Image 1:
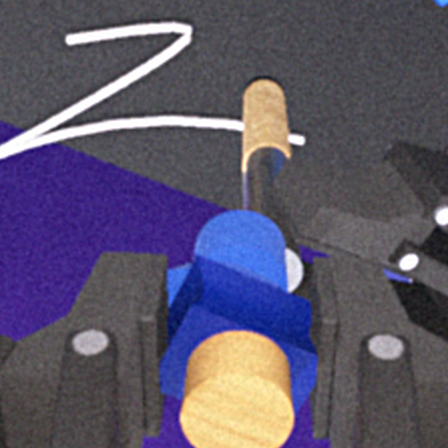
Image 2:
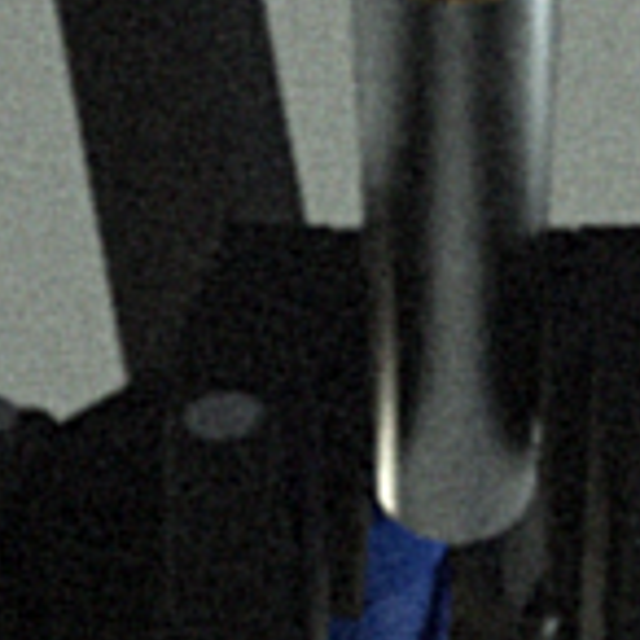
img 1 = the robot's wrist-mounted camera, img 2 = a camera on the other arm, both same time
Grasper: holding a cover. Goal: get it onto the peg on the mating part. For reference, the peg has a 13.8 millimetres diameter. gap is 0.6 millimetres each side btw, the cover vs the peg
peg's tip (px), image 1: (272, 271)
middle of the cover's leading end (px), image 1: (240, 249)
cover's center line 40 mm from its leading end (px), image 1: (238, 377)
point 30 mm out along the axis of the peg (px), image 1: (277, 352)
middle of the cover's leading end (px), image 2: (358, 444)
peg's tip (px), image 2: (455, 472)
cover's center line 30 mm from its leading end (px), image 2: (369, 598)
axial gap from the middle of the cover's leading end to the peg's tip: 17 mm
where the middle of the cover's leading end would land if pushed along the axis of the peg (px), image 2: (351, 340)
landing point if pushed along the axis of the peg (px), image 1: (241, 211)
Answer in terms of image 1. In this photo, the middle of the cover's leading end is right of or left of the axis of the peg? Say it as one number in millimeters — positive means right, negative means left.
-7
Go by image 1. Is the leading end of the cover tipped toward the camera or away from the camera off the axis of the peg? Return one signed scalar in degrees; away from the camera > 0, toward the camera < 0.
0
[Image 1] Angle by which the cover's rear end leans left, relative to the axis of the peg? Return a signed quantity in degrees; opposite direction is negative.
0
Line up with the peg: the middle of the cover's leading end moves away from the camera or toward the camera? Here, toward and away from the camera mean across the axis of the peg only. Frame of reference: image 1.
away
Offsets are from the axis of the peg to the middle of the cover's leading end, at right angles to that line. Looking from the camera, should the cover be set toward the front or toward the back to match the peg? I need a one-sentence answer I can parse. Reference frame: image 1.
It should be set toward the back.
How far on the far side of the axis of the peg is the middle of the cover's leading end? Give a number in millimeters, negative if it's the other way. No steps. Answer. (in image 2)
+15
